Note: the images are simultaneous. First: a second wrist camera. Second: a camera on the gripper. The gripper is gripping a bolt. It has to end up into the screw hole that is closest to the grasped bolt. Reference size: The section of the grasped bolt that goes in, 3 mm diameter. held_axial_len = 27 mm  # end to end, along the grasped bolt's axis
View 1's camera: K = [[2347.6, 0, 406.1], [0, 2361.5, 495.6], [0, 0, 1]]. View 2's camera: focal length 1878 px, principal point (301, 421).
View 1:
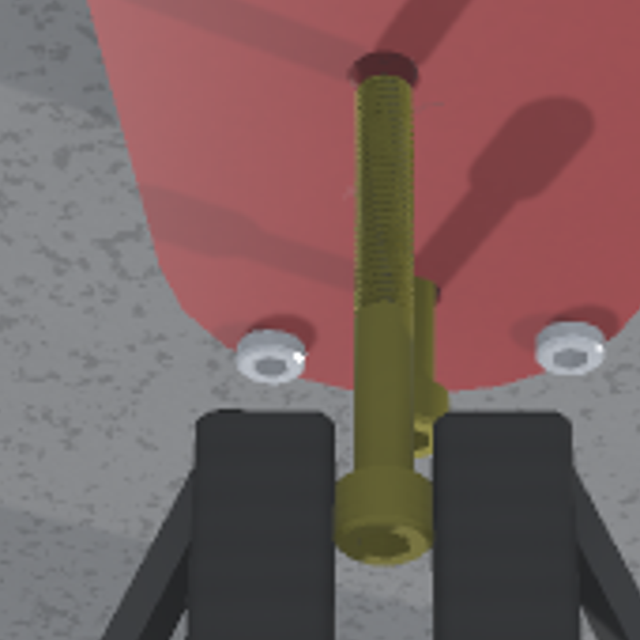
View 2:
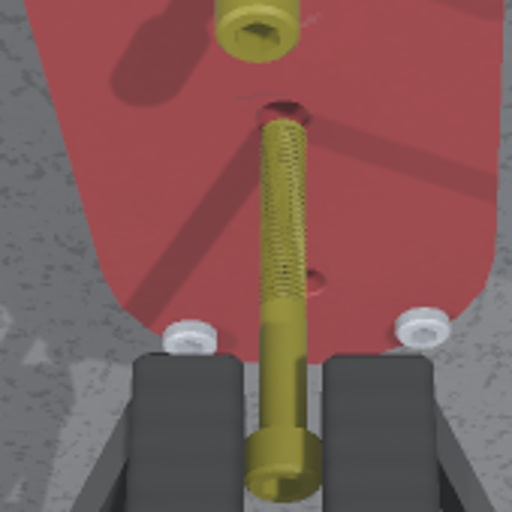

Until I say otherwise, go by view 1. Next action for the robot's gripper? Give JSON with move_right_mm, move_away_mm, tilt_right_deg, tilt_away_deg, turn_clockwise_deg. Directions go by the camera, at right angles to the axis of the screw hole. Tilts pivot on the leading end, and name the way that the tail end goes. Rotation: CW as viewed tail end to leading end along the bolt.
{"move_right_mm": 0.0, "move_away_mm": 0.0, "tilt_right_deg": -1, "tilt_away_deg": 0, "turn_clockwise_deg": 0}
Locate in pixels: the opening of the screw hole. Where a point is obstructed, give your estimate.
(384, 76)
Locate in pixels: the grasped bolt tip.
(384, 91)
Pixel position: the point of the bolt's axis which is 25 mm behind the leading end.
(383, 514)
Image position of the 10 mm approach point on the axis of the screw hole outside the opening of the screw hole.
(381, 232)
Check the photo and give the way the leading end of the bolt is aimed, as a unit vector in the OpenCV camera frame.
[0.00, -0.87, 0.50]
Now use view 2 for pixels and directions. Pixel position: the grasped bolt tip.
(283, 132)
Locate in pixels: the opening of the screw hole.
(283, 119)
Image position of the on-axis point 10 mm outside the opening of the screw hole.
(285, 243)
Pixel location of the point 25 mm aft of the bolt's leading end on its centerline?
(282, 463)
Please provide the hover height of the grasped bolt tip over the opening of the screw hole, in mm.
1 mm
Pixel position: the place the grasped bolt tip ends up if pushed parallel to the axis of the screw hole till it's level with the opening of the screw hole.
(283, 119)
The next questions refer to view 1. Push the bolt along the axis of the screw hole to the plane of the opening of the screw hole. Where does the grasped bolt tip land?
(384, 75)
